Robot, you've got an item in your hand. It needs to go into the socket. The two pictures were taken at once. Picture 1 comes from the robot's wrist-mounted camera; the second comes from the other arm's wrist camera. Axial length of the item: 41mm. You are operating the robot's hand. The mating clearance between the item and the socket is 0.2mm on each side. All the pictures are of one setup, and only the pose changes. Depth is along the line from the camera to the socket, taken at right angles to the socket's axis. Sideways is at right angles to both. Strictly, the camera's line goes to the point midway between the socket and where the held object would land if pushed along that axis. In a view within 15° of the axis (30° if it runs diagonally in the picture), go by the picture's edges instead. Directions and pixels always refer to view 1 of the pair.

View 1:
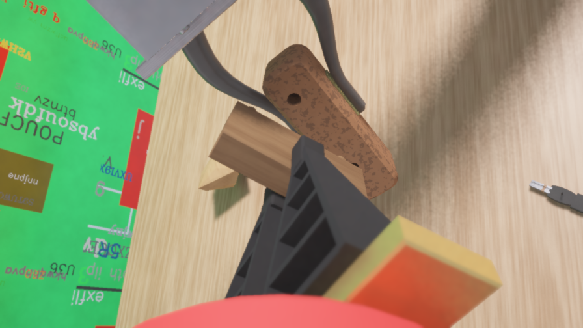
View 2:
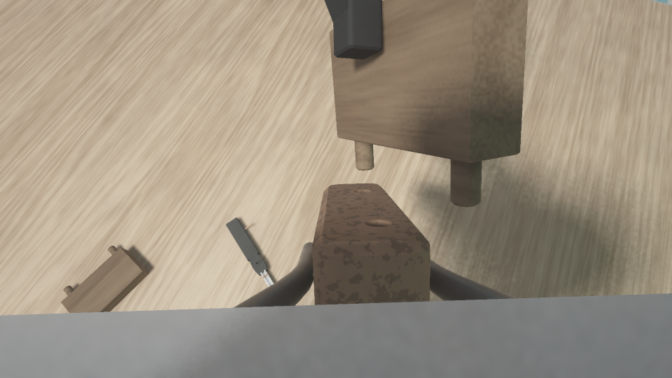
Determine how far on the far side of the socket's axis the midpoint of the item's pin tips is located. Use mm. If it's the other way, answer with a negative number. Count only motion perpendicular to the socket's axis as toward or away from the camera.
-3.6
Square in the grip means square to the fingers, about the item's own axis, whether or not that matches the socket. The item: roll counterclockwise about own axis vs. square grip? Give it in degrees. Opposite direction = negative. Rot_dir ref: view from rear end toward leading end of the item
0
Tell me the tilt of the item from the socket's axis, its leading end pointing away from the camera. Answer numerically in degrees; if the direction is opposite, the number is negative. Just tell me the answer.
6
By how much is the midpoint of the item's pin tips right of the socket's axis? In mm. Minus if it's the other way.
-12.6
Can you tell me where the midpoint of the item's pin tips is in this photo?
x=295, y=137
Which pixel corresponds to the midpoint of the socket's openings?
x=324, y=135
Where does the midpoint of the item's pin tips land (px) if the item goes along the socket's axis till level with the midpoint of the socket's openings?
x=296, y=129
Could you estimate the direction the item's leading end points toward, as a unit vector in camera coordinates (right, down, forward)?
[0.05, -0.45, 0.89]

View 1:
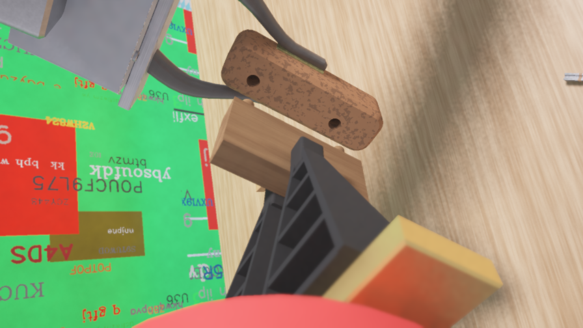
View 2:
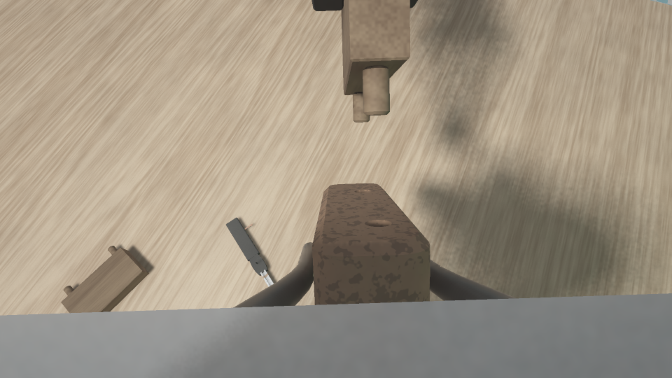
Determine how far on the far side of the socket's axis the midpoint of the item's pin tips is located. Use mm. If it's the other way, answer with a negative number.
0.0
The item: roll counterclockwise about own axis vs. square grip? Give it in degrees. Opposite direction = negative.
0
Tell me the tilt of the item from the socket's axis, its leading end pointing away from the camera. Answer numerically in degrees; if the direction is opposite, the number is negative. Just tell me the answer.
0
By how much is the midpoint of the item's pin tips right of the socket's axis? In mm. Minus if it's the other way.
0.0
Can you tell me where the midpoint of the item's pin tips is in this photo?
x=294, y=128
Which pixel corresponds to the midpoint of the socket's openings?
x=295, y=103
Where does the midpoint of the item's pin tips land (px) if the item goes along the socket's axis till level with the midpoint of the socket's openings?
x=295, y=103
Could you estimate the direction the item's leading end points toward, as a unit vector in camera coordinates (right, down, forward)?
[0.02, -0.56, 0.83]

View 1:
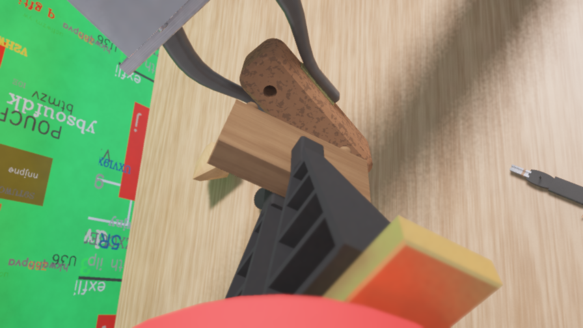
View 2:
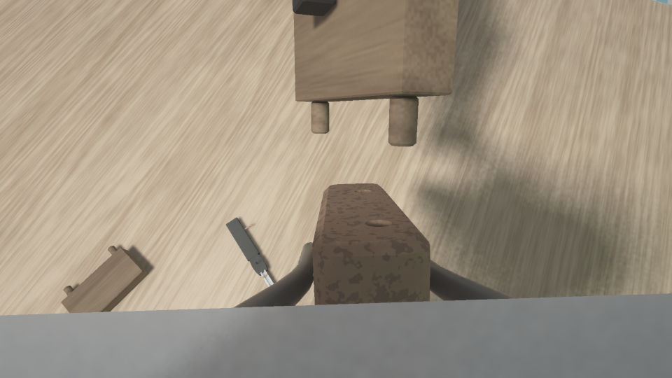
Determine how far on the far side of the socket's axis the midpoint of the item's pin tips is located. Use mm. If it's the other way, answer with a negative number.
-8.1
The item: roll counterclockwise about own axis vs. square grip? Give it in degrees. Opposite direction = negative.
4
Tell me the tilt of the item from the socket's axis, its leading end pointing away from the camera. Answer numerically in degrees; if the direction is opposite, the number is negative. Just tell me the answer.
1
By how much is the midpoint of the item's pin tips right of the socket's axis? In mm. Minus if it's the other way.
-0.7
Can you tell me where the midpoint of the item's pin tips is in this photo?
x=299, y=129
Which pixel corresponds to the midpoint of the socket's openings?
x=300, y=125
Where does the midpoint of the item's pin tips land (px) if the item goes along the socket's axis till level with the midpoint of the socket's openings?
x=299, y=109
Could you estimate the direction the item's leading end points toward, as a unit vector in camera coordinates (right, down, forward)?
[0.09, -0.53, 0.84]

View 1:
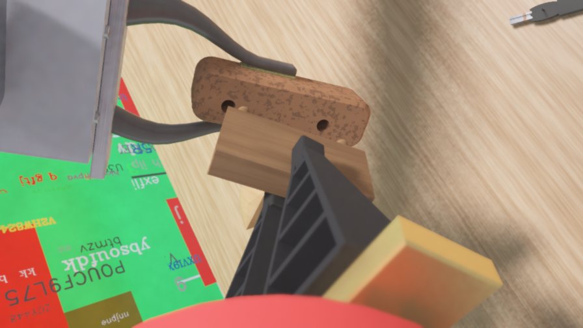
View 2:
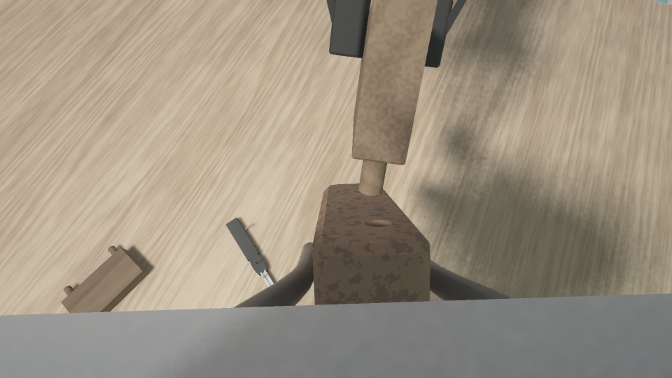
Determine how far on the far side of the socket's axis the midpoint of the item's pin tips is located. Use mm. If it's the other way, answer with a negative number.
3.7
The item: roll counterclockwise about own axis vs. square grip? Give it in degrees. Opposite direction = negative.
10
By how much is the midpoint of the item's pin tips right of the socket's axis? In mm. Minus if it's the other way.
4.0
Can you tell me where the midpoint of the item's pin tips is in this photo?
x=294, y=128
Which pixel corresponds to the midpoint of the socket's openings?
x=277, y=116
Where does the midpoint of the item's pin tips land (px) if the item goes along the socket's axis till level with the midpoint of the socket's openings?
x=289, y=119
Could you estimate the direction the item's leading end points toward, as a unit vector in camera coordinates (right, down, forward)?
[0.02, -0.56, 0.83]

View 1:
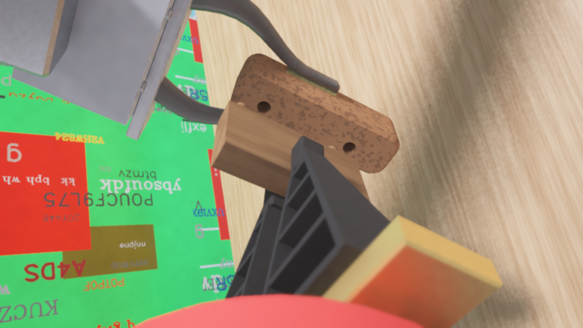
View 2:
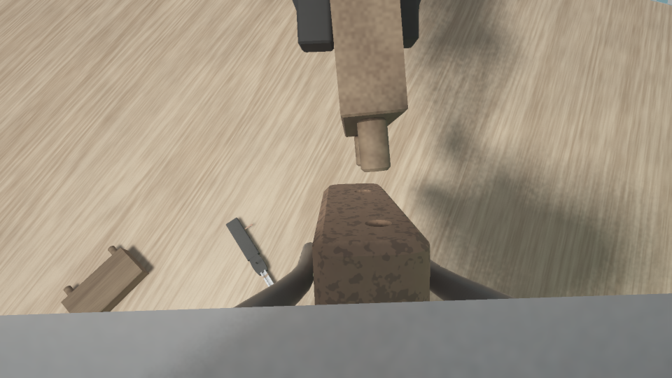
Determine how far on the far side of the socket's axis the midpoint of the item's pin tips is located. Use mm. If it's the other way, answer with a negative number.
-5.2
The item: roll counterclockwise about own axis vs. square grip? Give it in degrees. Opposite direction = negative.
0
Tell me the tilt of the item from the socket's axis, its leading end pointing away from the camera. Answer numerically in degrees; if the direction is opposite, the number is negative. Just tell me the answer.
1
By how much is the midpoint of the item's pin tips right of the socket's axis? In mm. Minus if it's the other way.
-8.8
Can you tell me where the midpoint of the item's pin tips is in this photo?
x=287, y=130
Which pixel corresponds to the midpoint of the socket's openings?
x=307, y=128
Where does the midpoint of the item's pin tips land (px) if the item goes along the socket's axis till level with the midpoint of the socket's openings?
x=288, y=117
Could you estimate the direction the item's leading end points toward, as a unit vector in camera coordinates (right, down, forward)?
[-0.07, -0.54, 0.84]

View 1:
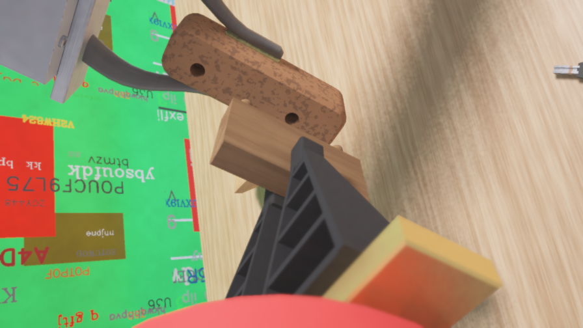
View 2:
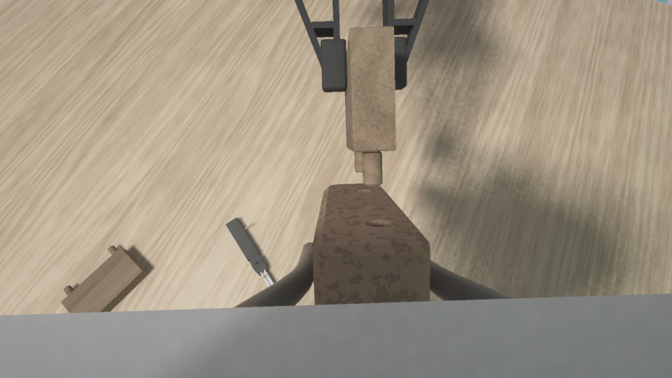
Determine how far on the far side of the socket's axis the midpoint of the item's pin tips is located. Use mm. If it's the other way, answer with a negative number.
9.4
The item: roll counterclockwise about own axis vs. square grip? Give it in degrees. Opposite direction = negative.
0
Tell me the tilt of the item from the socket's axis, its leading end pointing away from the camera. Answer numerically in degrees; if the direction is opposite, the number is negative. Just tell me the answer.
0
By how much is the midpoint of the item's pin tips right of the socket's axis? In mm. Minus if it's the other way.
20.9
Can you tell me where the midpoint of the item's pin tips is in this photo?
x=292, y=127
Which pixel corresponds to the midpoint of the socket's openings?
x=246, y=95
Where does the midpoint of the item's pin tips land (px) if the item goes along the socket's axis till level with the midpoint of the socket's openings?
x=292, y=122
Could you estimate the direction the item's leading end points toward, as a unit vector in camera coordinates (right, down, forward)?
[0.00, -0.56, 0.83]
